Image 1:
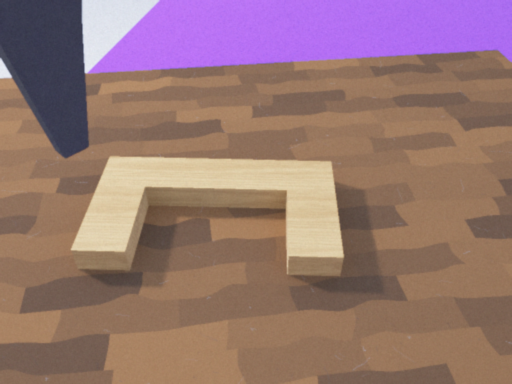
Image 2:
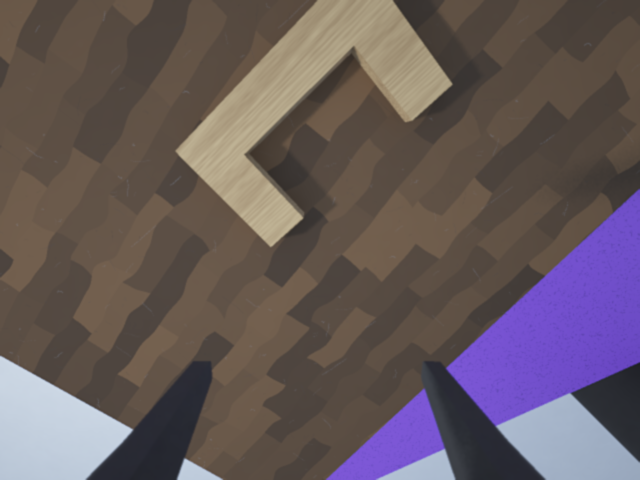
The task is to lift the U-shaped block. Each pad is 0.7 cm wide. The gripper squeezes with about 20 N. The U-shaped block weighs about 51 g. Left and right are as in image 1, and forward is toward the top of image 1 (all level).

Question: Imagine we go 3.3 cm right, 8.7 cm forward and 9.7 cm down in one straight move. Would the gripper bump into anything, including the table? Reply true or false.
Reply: false
